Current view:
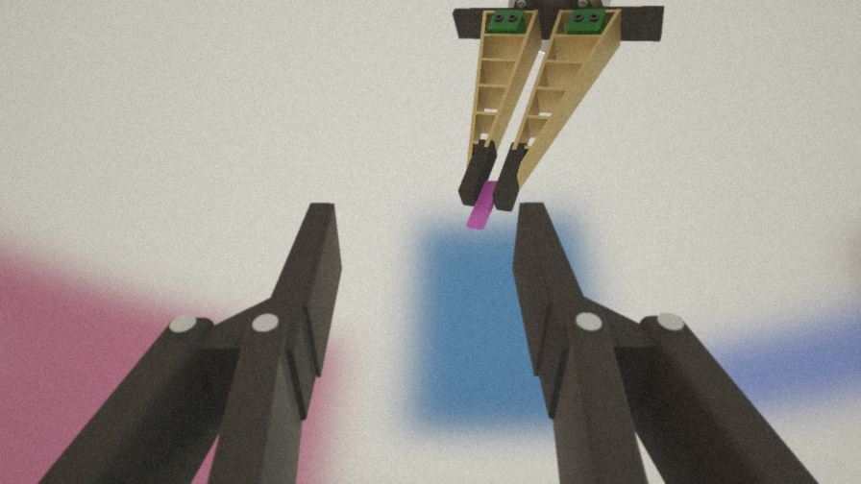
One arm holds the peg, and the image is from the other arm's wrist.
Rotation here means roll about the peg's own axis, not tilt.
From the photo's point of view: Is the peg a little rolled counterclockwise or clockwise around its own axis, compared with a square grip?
Counterclockwise
